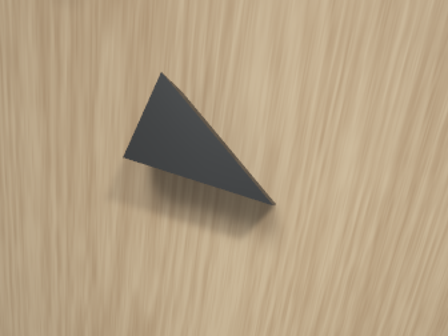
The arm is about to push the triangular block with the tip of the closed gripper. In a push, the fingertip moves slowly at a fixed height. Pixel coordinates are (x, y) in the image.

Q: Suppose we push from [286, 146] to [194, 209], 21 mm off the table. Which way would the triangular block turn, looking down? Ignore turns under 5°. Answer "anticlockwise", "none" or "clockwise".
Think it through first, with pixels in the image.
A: In the image, it goes mostly left.
The center of mass is at [196, 151].
The push's line passes below the center of mass.
Pushing left, below the center of mass, turns it clockwise.
Answer: clockwise
